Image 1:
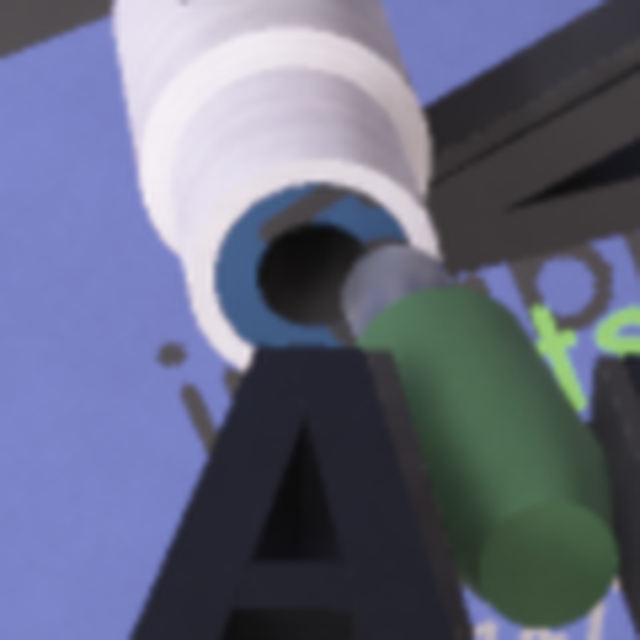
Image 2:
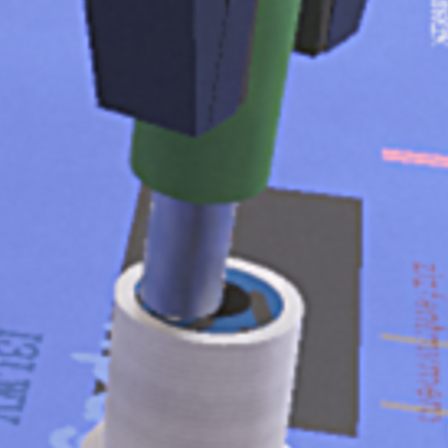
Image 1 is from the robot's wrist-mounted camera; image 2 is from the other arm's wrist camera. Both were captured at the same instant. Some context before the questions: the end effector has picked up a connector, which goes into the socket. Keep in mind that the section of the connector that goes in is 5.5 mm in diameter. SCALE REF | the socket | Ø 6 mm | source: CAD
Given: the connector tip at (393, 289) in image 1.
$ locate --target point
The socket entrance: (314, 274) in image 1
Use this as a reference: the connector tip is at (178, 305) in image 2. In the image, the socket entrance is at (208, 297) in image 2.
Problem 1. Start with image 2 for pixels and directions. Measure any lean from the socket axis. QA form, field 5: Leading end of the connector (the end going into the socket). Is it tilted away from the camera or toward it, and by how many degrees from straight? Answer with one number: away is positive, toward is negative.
6°

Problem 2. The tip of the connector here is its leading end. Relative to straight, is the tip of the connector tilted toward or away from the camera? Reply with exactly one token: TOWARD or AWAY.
AWAY
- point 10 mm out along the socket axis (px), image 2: (223, 167)
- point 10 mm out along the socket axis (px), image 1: (338, 365)
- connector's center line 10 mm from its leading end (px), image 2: (197, 180)

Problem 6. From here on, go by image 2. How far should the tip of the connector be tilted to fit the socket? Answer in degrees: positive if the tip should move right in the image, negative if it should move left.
+2°

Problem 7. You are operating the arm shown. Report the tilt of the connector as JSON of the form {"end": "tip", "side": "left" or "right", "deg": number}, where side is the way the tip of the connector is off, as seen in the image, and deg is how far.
{"end": "tip", "side": "left", "deg": 2}
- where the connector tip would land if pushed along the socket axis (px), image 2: (177, 318)
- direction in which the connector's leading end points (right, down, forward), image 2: [-0.02, 0.84, 0.54]
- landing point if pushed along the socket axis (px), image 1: (390, 280)
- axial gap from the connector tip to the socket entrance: 1 mm

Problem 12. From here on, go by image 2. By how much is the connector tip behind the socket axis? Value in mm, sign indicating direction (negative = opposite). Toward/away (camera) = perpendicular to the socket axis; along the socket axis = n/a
-3

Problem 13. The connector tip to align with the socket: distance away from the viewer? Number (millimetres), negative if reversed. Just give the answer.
3

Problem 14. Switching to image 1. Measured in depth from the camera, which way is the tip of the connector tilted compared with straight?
Away from the camera

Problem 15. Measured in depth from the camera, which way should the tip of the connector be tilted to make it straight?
Toward the camera

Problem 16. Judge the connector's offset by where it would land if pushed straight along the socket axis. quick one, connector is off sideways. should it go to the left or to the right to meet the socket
to the left

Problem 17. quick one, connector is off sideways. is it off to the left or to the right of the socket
to the right
